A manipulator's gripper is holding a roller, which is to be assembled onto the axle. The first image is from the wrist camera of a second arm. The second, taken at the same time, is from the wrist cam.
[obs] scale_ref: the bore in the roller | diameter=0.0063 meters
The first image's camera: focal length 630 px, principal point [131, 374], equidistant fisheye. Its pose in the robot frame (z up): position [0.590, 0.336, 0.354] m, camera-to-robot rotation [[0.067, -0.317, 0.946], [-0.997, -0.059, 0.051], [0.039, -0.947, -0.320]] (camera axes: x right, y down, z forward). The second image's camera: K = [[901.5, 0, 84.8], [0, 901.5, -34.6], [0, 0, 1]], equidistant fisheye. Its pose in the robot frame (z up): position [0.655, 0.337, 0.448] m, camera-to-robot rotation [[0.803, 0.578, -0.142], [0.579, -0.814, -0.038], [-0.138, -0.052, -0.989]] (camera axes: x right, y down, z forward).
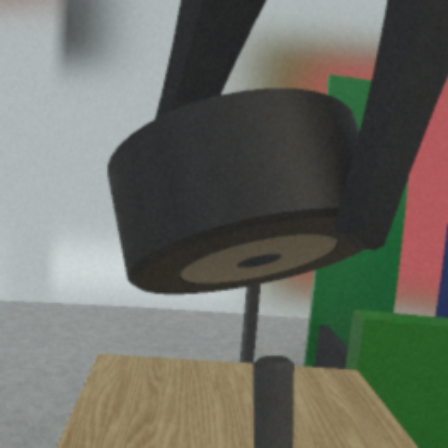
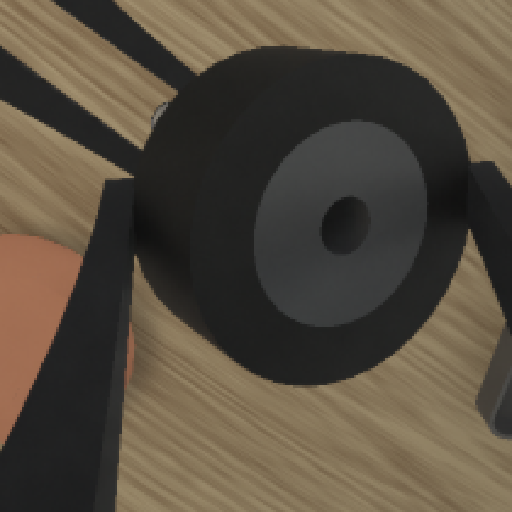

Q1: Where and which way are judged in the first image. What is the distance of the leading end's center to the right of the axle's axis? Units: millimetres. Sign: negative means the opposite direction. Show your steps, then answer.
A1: Leading end at [258, 261], axle at [273, 359]
Gap along the axis ≈ 12.7 mm
Pushed straight on, it lands at [261, 353]
Its miss has a component of 12.1 px left
Scale that way ≈ 7.32 px/mm
Offset = 12.1 / 7.32 = 1.7 mm
=> -1.7
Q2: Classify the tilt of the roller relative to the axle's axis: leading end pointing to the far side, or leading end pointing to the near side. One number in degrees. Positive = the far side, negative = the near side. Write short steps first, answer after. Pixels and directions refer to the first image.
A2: If it were straight, the roller would be seen about 84° from end-on
It's seen about 103° from end-on
Its rear end leans 103 - 84 = 19° to the far side, so its leading end points to the near side
=> -19
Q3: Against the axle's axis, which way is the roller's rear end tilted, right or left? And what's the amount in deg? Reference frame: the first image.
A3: 11° left
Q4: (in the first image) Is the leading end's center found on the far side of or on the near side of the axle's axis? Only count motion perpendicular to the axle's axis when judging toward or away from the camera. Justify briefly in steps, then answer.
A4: Leading end at [258, 261], axle at [273, 359]
Gap along the axis ≈ 12.7 mm
Pushed straight on, it lands at [261, 353]
Its miss has a component of 6.2 px to the far side
Scale that way ≈ 1.88 px/mm
Offset = 6.2 / 1.88 = 3.3 mm
=> far side
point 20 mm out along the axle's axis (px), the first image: [269, 207]
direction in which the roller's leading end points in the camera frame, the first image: [0.18, 0.98, -0.08]
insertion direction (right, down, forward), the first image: [0.07, 0.96, 0.27]
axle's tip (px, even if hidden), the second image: [226, 175]
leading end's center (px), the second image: [268, 195]
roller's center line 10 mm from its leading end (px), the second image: [314, 213]
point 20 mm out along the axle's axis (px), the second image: [247, 195]
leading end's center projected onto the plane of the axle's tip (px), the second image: [252, 182]
